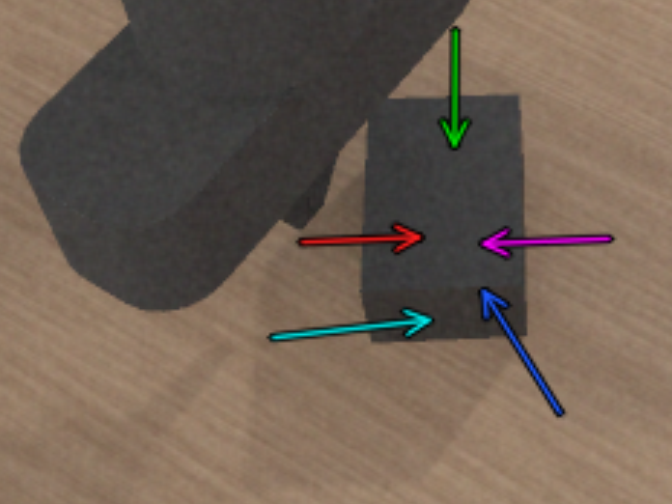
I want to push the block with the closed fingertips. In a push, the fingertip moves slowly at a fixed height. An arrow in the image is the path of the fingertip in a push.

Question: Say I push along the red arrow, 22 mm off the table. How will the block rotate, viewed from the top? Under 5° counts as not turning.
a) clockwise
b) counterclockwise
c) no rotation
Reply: b
